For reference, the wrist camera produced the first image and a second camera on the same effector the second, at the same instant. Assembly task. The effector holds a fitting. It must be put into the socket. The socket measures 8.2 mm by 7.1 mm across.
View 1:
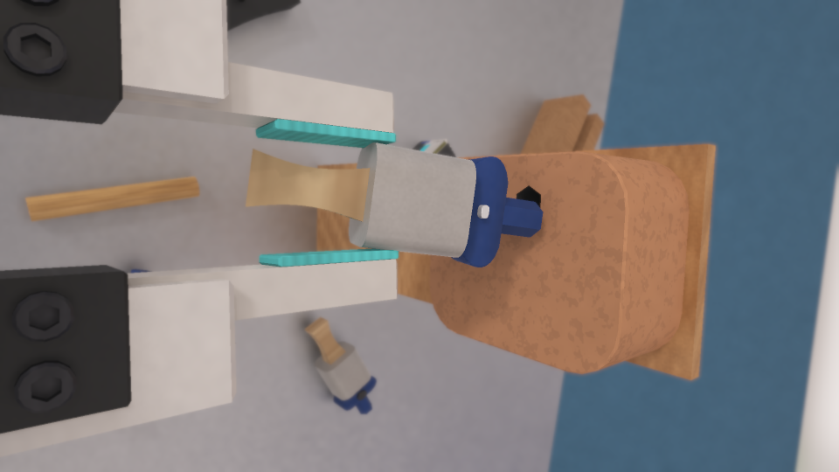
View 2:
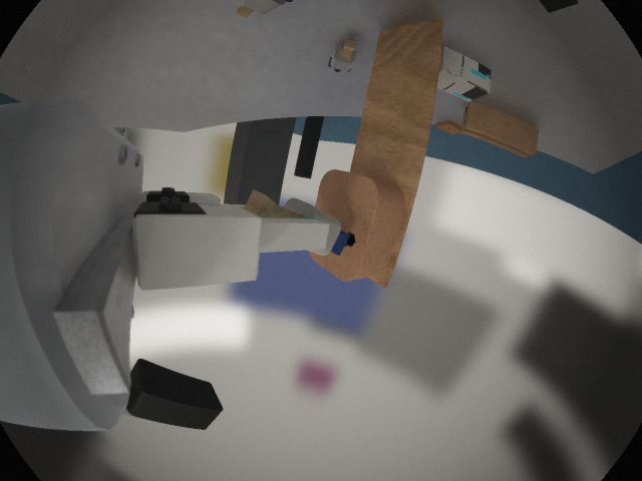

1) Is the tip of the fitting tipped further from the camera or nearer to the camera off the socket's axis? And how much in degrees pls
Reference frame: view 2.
further, 14°

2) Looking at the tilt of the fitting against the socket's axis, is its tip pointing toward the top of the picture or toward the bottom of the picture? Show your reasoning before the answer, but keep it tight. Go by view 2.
Tip at [341, 243]
50 mm back along its center line: [273, 211]
If it were straight, that would be at [254, 246]
The difference has a component of 33.5 px toward the top of the picture
At about 2.53 px/mm, that's 33.5 / 2.53 = 13.2 mm
Its back end leans asin(13.2 / 50) = 15° that way, so its tip points toward the bottom of the picture
Final answer: down

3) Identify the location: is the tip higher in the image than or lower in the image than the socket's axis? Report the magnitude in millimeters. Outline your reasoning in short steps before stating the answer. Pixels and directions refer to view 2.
Tip at [341, 243], socket at [350, 239]
Gap along the axis ≈ 1.9 mm
Pushed straight in, it lands at [344, 243]
Its miss has a component of 3.2 px toward the bottom of the picture
Scale that way ≈ 1.85 px/mm
Offset = 3.2 / 1.85 = 1.7 mm
Final answer: lower, 1.7 mm

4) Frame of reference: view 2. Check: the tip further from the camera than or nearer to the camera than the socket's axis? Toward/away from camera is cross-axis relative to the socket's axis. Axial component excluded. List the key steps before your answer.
View 2: tip at [341, 243], socket at [350, 239]
View 1: tip at [533, 219], socket at [528, 203]
Let g be the gap along the axis, d the offset away from view 2's camera, and s the offset downward in view 2
s ≈ 1.8 mm
In view 2 it looks 4.6 mm out along the axis: 0.69 g + 0.73 d - 0.01 s = 4.6
In view 1 it looks -1.3 mm out along the axis: 0.63 g - 0.28 d - 0.72 s = -1.3
Solving: g = 2.0 mm, d = 4.5 mm
Final answer: further

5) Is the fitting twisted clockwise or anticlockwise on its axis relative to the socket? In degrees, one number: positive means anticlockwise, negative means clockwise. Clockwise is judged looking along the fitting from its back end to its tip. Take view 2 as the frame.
-1
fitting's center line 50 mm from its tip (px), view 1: [302, 186]
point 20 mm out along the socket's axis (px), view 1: [463, 202]
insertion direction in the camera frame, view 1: [0.77, -0.02, 0.64]
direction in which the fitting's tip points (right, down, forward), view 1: [0.93, 0.12, 0.35]
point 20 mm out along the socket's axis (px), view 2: [321, 240]
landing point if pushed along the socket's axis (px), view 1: [539, 219]

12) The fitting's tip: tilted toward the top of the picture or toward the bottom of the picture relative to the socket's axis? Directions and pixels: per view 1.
down

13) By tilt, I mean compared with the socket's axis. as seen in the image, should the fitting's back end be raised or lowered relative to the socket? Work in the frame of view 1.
it should be lowered.
